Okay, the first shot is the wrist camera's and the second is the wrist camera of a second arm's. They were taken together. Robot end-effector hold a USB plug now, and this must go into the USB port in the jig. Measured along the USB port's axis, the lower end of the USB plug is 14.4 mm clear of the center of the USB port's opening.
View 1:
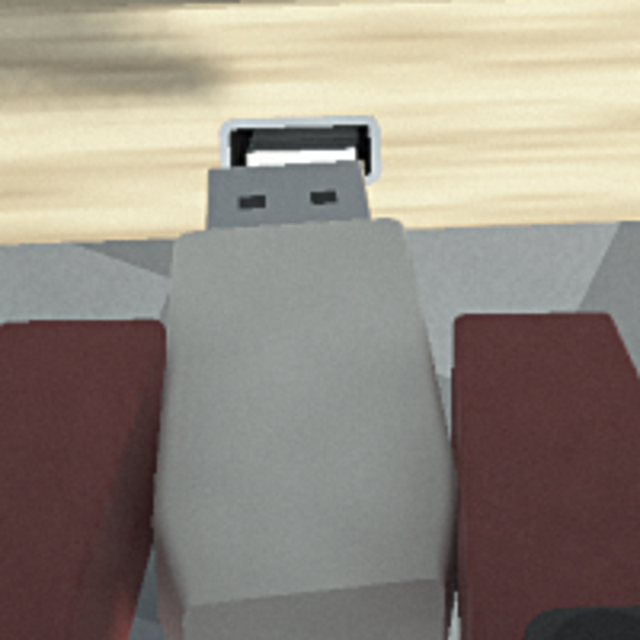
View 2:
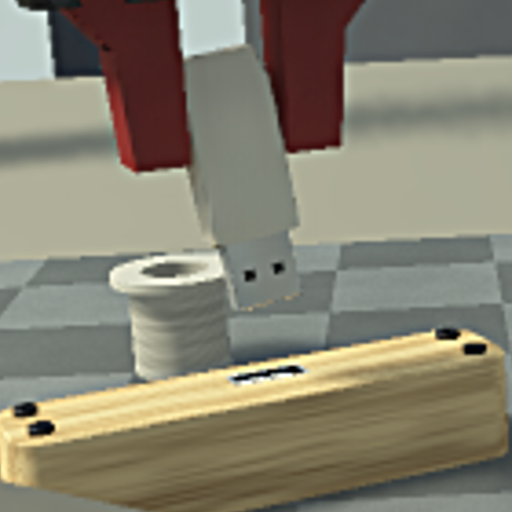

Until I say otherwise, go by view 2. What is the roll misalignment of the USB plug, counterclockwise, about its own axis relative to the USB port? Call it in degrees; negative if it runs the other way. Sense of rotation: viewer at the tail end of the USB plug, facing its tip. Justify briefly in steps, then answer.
Across its tip, its midline runs from [235, 310] to [299, 292]
Matched to the USB port, that would run from [235, 310] to [298, 292]
So it's rolled about 2° clockwise
Answer: -2
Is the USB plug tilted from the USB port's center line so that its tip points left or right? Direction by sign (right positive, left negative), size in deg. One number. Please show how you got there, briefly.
Tip at [267, 301]
30 mm back along its center line: [230, 134]
If it were straight, that would be at [254, 131]
The difference has a component of 24.0 px left
At about 5.86 px/mm, that's 24.0 / 5.86 = 4.1 mm
Its tail end leans asin(4.1 / 30) = 8° that way, so its tip points right
Answer: 8
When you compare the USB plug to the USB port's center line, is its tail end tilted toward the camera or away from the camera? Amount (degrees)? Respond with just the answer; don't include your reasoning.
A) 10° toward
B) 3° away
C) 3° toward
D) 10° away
B
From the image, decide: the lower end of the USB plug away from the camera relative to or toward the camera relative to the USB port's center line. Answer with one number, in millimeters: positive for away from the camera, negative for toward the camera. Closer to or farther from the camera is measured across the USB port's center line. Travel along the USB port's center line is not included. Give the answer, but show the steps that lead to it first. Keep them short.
View 2: tip at [267, 301], USB port at [267, 374]
View 1: tip at [286, 187], USB port at [300, 152]
Let g be the gap along the axis, d the offset away from view 2's camera, and s the offset to the right in view 2
s ≈ 1.0 mm
In view 2 it looks 12.8 mm out along the axis: 0.96 g + 0.29 d = 12.8
In view 1 it looks 2.9 mm out along the axis: 0.41 g + 0.91 d - 0.1 s = 2.9
Solving: g = 14.3 mm, d = -3.1 mm
Answer: -3.1
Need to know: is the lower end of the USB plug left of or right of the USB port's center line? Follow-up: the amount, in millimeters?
1.0 mm right
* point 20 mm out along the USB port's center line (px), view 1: [280, 260]
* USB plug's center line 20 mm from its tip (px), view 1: [296, 343]
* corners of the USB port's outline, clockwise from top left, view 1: [228, 128], [369, 124], [371, 175], [231, 180]
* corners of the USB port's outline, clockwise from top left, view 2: [230, 377], [295, 365], [305, 372], [239, 384]
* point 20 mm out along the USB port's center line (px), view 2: [258, 266]
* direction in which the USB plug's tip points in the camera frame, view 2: [0.20, 0.95, 0.23]
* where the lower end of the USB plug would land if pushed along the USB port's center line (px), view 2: [273, 379]
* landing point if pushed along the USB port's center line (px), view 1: [300, 117]
